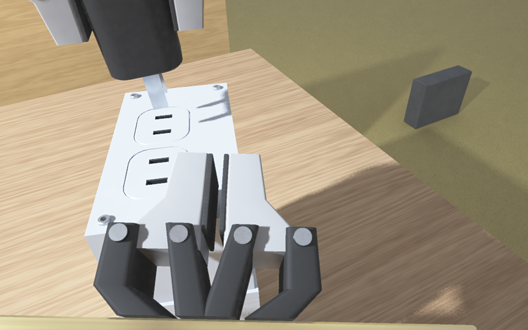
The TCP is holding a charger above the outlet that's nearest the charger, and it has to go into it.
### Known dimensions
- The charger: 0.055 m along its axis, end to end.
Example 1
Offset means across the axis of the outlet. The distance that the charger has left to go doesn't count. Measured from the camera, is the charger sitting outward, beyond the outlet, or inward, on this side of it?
Inward
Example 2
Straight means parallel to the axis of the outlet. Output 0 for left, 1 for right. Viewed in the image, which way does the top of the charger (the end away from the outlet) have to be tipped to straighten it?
1
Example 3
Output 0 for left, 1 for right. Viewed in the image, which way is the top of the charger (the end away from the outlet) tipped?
0
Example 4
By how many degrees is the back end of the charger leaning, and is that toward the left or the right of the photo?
5°, toward the left.
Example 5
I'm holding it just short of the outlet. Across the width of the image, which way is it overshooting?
To the right.
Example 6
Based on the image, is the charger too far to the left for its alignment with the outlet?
No
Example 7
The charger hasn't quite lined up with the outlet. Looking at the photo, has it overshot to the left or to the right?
It has overshot to the right.
